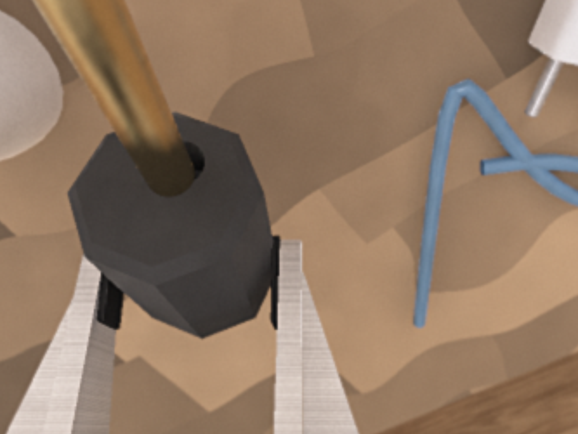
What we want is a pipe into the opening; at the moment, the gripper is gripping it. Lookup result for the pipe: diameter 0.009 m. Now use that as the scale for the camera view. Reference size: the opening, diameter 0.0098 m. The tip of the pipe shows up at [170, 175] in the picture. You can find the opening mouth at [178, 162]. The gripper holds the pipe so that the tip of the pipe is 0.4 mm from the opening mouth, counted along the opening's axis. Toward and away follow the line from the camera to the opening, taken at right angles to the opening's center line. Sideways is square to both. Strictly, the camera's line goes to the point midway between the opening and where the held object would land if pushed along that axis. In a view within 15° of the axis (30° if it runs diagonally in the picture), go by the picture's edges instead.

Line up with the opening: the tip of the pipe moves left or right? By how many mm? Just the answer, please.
right, 2.3 mm
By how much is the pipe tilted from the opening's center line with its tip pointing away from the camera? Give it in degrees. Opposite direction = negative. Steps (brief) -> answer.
If it were straight, the pipe would be seen about 35° from end-on
It's seen about 32° from end-on
Its back end leans 35 - 32 = 3° closer to the camera, so its tip points farther from the camera
So: +3
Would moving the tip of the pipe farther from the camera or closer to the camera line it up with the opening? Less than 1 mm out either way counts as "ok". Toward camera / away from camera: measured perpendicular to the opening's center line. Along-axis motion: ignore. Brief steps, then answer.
Tip at [170, 175], opening at [178, 162]
Gap along the axis ≈ 0.4 mm
Pushed straight in, it lands at [171, 176]
Its miss has a component of 9.1 px closer to the camera
Scale that way ≈ 4.56 px/mm
Offset = 9.1 / 4.56 = 2.0 mm
So: farther
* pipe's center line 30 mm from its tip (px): [112, 61]
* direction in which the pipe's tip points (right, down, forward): [-0.02, 0.31, 0.95]
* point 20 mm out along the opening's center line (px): [145, 89]
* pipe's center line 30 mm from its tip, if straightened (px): [109, 52]
